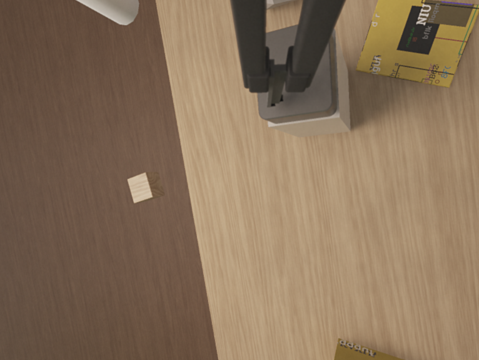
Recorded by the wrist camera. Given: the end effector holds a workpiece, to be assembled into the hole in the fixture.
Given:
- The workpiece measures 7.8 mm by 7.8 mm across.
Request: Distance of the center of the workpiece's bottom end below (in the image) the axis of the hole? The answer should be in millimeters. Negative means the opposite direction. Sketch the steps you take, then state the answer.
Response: Tip at [273, 101], hole at [276, 98]
Gap along the axis ≈ 7.6 mm
Pushed straight in, it lands at [276, 103]
Its miss has a component of 4.5 px down in the image
Scale that way ≈ 1.57 px/mm
Offset = 4.5 / 1.57 = 2.9 mm
Final answer: +2.9

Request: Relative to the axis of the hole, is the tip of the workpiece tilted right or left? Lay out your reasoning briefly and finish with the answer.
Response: Tip at [273, 101]
50 mm back along its center line: [277, 75]
If it were straight, that would be at [239, 80]
The difference has a component of 35.6 px right
At about 1.99 px/mm, that's 35.6 / 1.99 = 17.9 mm
Its back end leans asin(17.9 / 50) = 21° that way, so its tip points left
Final answer: Left

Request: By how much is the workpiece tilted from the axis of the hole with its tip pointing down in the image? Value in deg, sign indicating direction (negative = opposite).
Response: +1

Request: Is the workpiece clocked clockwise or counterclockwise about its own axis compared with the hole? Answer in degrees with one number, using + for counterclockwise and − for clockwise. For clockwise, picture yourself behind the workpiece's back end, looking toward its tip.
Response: -4

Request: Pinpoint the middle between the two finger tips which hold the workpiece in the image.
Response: [276, 78]

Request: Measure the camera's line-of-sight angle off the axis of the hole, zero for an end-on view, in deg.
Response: 22°

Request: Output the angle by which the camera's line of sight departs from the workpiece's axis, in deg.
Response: 13°

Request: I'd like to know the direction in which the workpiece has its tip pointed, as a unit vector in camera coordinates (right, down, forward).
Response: [0.01, -0.09, 1.00]

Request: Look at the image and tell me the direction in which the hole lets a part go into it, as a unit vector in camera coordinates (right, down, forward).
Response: [0.37, -0.10, 0.92]

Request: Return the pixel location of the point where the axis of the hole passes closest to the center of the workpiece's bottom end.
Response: [272, 96]
